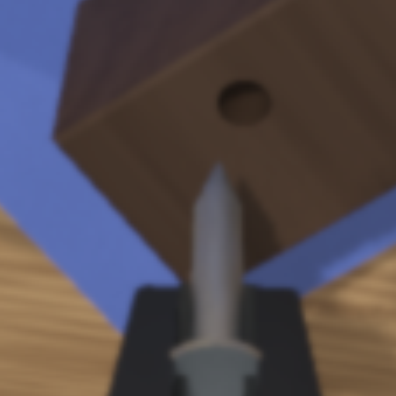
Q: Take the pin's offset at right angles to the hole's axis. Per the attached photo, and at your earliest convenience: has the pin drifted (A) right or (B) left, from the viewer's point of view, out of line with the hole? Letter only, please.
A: B
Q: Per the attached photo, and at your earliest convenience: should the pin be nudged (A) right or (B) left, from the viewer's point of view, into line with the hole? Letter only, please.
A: A
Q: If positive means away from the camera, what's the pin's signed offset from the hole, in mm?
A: +0.7 mm
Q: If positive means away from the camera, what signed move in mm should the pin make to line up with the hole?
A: -0.7 mm
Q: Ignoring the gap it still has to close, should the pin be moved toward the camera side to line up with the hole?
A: Yes
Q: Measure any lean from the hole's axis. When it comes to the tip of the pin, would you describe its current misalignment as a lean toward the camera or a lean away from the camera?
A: Toward
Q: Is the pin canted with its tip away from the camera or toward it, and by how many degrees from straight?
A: Tip toward the camera, 5°
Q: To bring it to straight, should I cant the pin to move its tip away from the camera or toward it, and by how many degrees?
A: Tip away from the camera, 5°
